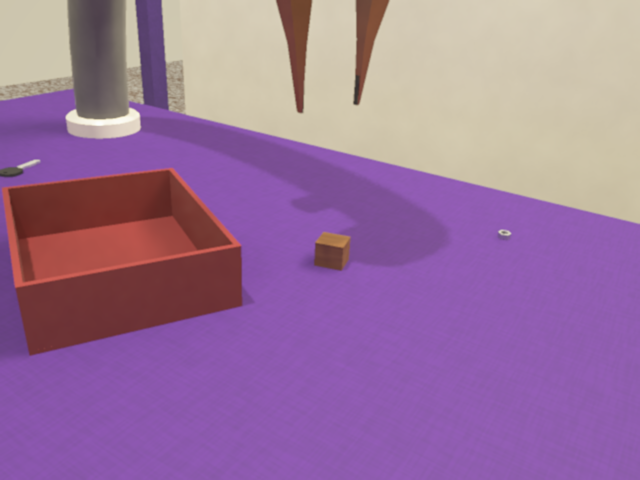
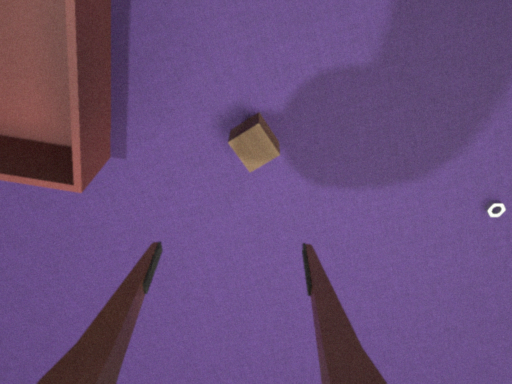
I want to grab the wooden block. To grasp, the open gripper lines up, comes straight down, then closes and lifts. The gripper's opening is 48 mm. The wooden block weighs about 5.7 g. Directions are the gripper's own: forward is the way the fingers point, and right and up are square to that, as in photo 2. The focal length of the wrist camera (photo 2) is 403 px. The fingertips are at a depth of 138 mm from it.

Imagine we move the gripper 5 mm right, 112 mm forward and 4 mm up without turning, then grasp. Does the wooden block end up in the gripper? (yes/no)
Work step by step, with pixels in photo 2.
Open fingertips: (212, 123) and (295, 124)
Their height above the table: 10 mm
Way in: clear.
The fingers overlap it by 11 mm from their tips.
They meet a corner or a slope.
That's too steep for friction to hold.
Answer: no

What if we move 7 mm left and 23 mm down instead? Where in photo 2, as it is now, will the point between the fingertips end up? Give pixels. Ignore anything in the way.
(214, 297)

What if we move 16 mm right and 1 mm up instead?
(278, 244)
